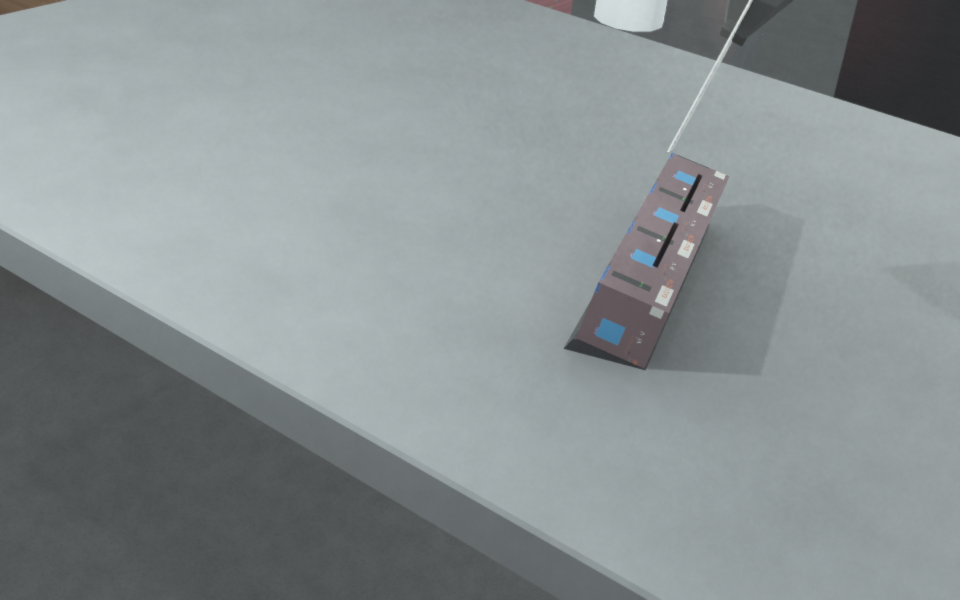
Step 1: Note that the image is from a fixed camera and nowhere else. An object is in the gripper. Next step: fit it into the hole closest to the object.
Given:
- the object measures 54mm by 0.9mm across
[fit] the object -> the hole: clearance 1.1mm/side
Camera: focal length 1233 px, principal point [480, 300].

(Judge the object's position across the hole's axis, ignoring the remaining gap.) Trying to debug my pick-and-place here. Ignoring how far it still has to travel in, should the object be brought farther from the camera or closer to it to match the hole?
Closer
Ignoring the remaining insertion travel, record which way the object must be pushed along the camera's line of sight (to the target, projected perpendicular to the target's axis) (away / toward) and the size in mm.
Toward, 3.0 mm
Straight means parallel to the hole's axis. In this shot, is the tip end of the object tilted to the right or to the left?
It's tilted to the left.
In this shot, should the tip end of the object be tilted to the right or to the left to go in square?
It should be tilted to the right.
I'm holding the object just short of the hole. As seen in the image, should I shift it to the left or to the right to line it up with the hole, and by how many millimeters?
To the right, 17.0 mm
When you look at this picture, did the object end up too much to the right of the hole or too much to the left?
left
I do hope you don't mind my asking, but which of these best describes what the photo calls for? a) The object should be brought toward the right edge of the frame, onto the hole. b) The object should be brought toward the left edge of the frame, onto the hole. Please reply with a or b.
a
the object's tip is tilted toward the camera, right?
yes
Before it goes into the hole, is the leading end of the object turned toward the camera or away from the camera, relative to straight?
toward
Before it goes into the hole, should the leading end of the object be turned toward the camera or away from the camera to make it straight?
away
